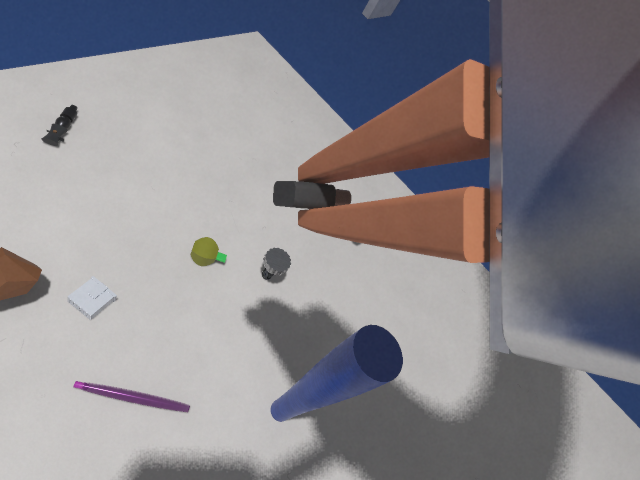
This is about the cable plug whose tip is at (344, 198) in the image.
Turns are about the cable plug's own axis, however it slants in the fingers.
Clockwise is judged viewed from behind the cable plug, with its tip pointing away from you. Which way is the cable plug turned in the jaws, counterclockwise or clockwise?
clockwise
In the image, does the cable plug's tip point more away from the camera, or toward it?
away
